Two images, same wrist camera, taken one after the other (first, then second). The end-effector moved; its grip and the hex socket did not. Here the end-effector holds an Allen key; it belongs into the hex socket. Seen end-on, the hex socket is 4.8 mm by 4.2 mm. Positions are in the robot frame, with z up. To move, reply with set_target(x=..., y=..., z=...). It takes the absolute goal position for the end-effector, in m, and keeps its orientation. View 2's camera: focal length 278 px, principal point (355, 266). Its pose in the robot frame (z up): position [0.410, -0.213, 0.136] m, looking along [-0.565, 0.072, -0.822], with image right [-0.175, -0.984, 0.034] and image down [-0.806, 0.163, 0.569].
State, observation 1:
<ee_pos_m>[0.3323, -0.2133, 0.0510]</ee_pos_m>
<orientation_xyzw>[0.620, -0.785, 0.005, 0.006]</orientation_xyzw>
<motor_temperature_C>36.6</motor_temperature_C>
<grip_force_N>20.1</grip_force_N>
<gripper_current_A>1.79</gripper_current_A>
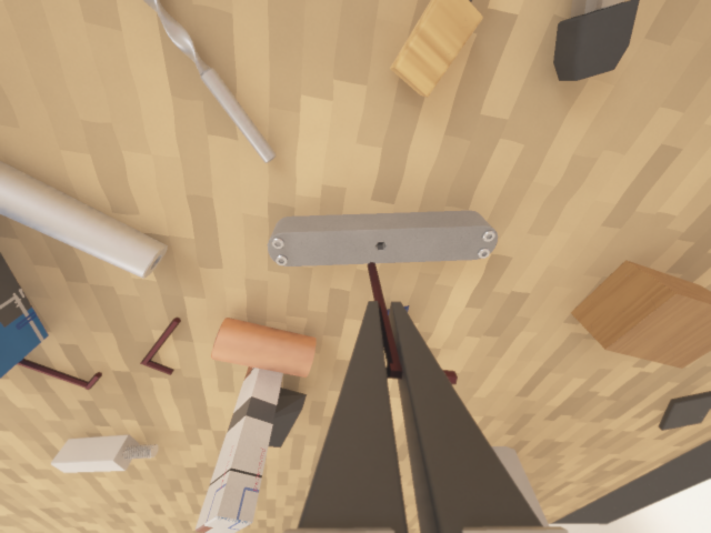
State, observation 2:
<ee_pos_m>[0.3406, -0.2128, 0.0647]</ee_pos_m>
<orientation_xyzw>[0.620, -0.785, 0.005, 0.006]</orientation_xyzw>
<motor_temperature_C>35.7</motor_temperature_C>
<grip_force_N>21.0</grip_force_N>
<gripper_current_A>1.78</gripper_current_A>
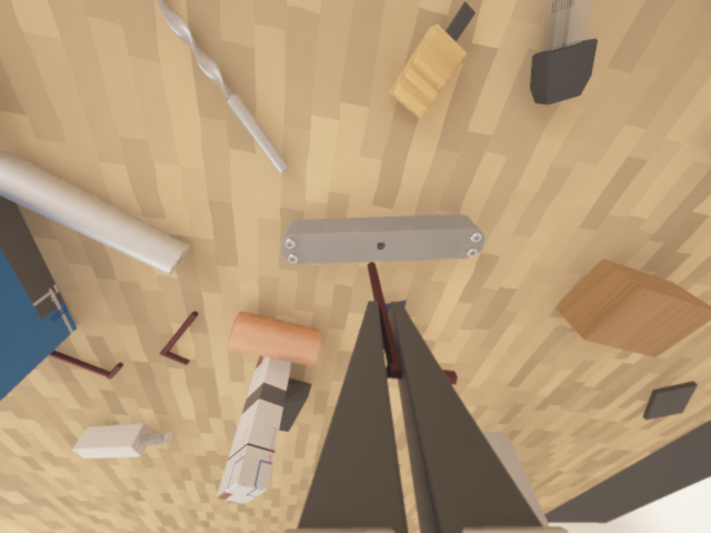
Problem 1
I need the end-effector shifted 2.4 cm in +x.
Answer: set_target(x=0.3646, y=-0.2128, z=0.0647)
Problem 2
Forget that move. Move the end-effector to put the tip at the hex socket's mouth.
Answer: set_target(x=0.3358, y=-0.2188, z=0.0430)
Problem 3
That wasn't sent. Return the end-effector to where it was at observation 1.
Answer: set_target(x=0.3323, y=-0.2133, z=0.0510)
